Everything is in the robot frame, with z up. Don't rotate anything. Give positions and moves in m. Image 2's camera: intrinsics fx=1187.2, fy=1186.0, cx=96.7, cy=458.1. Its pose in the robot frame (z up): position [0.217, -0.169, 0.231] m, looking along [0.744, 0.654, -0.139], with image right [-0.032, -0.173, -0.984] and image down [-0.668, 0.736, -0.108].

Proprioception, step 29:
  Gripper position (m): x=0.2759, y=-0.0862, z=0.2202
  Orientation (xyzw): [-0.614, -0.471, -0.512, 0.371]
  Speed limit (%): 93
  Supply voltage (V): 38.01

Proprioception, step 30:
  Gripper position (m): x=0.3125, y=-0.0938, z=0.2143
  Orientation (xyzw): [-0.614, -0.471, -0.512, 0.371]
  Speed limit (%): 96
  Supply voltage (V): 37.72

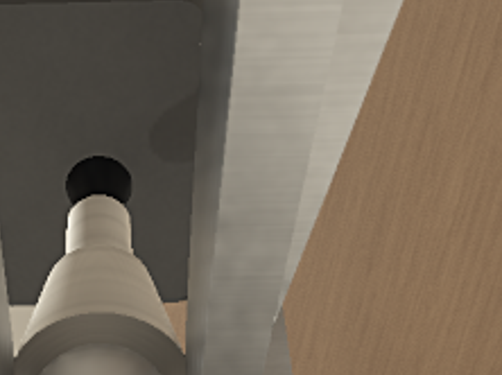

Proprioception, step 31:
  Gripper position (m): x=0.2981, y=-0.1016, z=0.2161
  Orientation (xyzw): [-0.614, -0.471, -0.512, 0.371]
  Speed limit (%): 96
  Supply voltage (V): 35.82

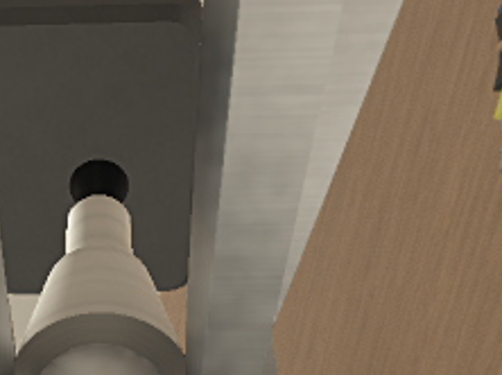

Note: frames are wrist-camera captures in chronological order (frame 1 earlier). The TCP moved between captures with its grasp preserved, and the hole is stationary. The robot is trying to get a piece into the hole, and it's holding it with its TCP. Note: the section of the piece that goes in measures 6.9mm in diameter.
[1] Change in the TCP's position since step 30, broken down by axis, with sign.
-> x=-0.0144, y=-0.0078, z=0.0018

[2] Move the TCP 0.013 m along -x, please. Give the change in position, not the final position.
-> x=-0.0130, y=0.0000, z=0.0000
